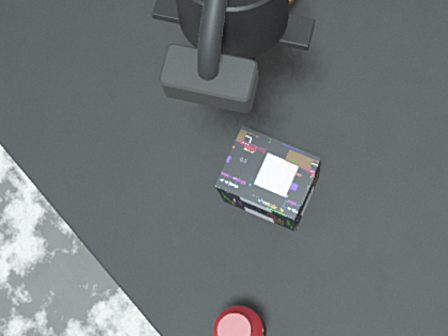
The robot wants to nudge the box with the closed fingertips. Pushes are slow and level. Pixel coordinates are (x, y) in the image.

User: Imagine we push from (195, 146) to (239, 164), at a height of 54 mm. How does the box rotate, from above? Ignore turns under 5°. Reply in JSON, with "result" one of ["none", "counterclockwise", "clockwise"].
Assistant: {"result": "none"}
